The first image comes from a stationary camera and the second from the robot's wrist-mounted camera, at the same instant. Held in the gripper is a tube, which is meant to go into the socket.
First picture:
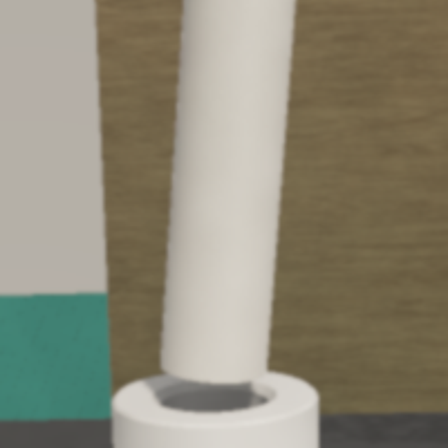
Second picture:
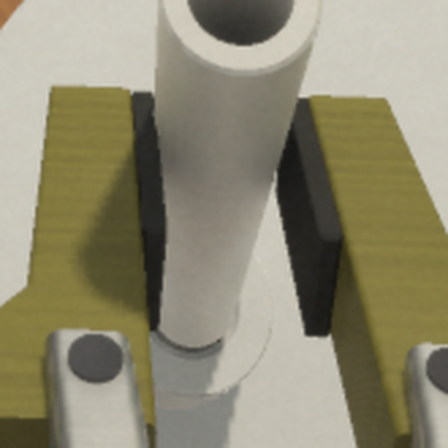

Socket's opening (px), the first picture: [214, 395]
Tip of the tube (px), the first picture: [213, 369]
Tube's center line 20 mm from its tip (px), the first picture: [223, 219]
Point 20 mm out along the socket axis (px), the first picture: [209, 247]
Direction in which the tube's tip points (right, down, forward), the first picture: [-0.04, 0.95, 0.30]
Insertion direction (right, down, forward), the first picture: [0.05, 0.95, 0.30]
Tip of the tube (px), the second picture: [191, 299]
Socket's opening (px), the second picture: [189, 302]
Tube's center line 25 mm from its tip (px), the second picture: [197, 264]
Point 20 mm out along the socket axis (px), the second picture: [204, 283]
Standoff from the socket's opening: 3.6 mm
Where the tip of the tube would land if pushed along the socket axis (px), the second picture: [189, 302]
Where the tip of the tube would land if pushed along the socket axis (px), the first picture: [214, 395]
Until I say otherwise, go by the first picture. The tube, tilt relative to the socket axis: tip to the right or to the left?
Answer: Left
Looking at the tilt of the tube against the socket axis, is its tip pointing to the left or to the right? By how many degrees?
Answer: 5 degrees left
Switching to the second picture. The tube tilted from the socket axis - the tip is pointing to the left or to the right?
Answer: Right
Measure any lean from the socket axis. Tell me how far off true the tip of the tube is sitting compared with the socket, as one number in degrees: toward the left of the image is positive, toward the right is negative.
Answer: -4°
